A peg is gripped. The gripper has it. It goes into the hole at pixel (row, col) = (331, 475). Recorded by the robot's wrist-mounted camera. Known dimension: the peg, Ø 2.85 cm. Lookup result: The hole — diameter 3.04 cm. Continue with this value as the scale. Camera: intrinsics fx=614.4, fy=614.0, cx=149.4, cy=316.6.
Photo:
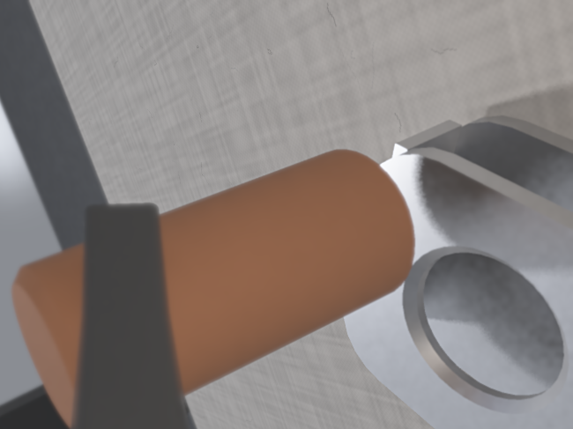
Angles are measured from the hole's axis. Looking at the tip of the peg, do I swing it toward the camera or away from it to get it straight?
Toward
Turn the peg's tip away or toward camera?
toward
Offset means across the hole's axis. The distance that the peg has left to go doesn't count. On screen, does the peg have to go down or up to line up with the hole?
Down
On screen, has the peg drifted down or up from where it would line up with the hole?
Up
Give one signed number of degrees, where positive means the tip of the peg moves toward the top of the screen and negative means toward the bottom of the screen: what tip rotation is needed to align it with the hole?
1.6
